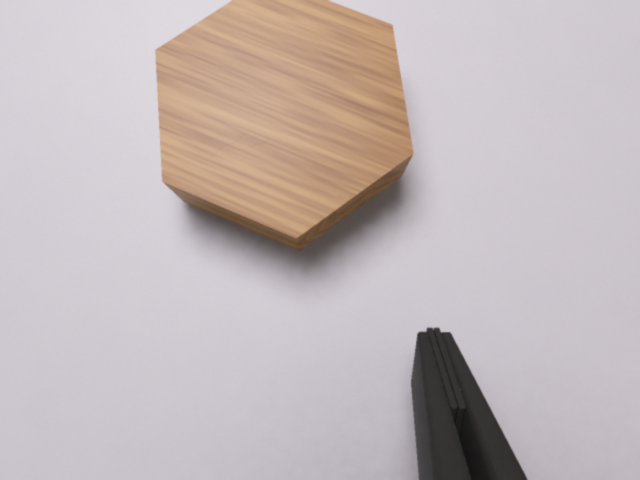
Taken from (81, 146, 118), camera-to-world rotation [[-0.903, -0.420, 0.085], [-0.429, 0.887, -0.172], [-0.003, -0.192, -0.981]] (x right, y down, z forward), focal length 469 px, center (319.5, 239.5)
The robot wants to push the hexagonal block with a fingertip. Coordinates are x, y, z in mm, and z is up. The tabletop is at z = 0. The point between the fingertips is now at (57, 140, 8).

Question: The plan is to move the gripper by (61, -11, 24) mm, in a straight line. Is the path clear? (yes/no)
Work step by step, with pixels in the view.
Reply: Path of the gripper's tip: (428, 353) to (183, 166)
Height above the table: 8 mm to 32 mm
Nothing is in the way.
Answer: yes
